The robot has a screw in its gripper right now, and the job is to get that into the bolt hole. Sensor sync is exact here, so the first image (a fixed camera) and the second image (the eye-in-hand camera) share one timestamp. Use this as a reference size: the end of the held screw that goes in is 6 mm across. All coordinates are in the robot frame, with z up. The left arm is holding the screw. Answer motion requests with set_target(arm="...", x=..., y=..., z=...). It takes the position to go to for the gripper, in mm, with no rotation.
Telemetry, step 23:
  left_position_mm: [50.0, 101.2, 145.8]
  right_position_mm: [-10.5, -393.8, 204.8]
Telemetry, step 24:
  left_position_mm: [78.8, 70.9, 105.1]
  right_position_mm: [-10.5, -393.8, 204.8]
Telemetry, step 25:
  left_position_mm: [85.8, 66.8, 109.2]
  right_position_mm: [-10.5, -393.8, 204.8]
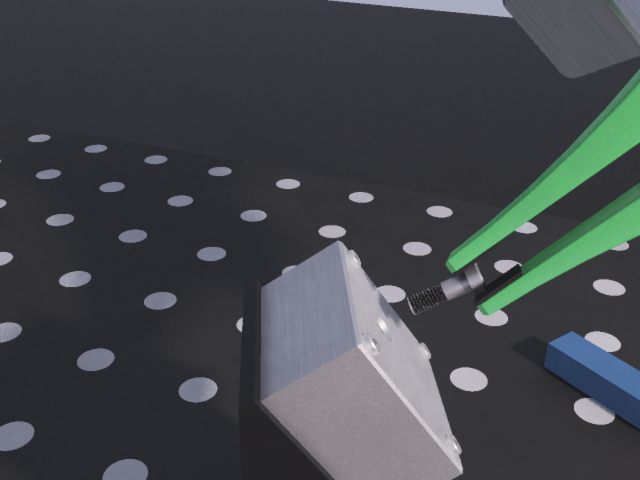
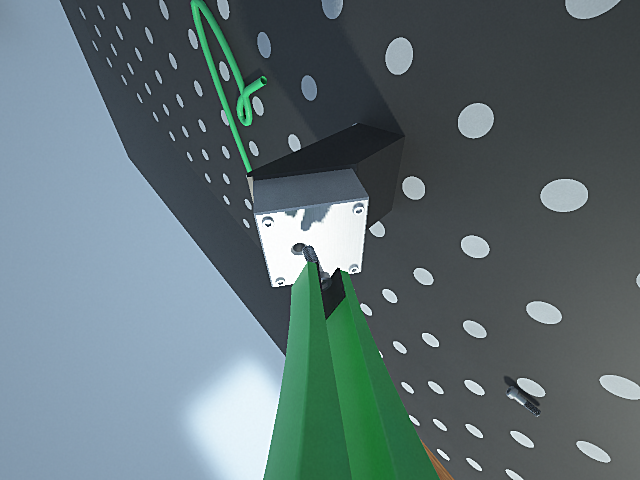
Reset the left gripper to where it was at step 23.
set_target(arm="left", x=50.0, y=101.2, z=145.8)
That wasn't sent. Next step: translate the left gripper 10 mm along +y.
set_target(arm="left", x=85.8, y=76.8, z=109.2)
